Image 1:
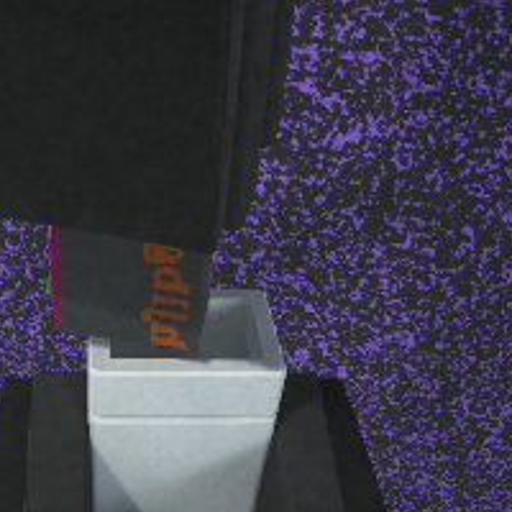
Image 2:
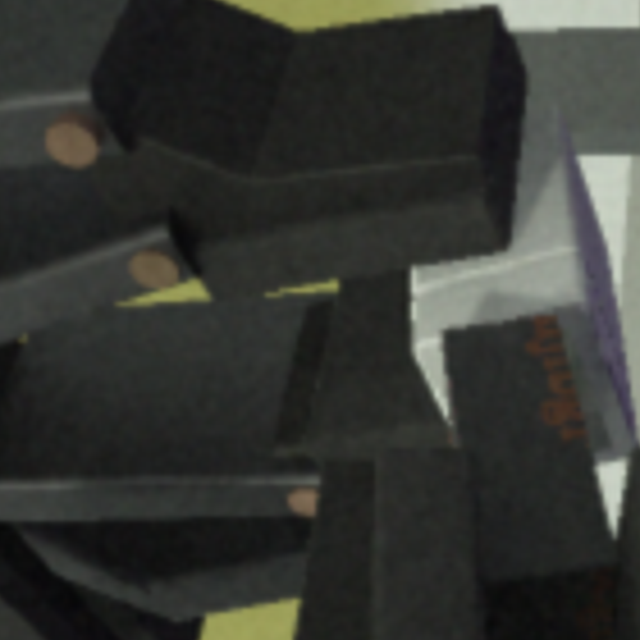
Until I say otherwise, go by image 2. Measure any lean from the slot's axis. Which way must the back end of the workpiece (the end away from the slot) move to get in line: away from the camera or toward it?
Away from the camera
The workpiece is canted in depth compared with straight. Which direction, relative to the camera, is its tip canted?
Away from the camera
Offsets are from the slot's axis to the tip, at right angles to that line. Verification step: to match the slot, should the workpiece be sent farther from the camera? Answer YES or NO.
YES
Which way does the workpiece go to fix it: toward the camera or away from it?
Away from the camera, 5 mm.
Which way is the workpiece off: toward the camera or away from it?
Toward the camera, 5 mm.
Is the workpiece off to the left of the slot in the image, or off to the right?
It's off to the left.
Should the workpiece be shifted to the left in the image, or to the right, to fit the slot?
It should be shifted to the right.
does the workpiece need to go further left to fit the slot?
no
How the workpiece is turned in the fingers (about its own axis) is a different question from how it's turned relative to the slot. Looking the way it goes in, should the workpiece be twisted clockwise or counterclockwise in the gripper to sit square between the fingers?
It should be twisted clockwise in the gripper.
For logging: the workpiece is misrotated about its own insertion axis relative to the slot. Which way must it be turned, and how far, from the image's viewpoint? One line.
counterclockwise 15 degrees
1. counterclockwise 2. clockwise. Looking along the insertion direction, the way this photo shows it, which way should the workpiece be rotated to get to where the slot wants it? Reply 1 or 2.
1
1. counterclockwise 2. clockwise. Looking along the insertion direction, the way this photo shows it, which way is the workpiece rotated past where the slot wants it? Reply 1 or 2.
2
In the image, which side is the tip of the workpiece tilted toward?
Left
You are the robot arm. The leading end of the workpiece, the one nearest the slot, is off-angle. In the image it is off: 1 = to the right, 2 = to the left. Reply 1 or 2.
2
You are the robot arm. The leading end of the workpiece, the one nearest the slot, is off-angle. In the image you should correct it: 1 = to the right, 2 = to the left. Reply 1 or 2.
1
